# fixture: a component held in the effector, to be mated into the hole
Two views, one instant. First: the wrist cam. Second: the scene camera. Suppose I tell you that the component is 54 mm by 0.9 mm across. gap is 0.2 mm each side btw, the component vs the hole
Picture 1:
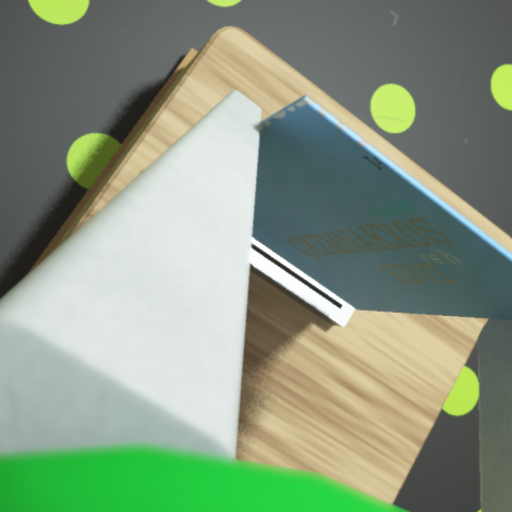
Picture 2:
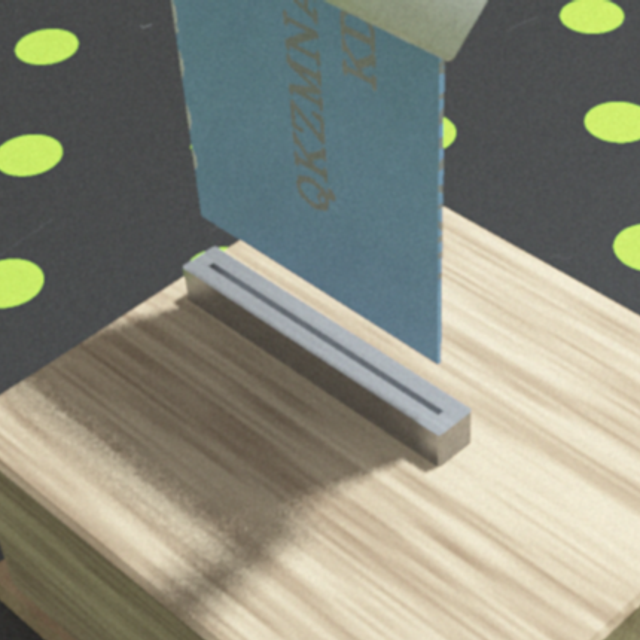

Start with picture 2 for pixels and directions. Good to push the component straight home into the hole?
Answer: Yes. It's lined up and straight, so push it straight in.
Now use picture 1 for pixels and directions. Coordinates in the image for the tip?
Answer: (267, 245)
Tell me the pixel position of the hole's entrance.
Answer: (254, 247)
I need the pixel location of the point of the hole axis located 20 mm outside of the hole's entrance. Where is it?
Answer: (280, 243)
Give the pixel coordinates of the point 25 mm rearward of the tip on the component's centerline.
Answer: (305, 240)
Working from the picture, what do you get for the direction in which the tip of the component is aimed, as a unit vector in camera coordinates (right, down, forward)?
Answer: [-0.41, 0.08, 0.91]
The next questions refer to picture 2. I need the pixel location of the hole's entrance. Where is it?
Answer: (319, 334)
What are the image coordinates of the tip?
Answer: (315, 286)
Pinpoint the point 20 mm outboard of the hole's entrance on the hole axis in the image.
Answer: (312, 238)
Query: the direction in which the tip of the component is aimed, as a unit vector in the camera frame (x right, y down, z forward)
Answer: [0.04, 0.65, 0.76]
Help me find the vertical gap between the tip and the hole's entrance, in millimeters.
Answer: 10.6
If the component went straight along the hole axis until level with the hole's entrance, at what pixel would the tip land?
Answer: (319, 335)
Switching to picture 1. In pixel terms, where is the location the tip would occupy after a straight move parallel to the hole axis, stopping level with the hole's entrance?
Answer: (253, 247)
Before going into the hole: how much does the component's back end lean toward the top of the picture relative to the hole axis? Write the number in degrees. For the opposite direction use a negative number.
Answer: -0.3
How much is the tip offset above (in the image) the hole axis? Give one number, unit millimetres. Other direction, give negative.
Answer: -0.1
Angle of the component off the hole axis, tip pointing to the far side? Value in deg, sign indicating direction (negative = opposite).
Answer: -0.2
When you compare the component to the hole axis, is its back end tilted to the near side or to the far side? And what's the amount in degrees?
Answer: 0.2 degrees to the far side
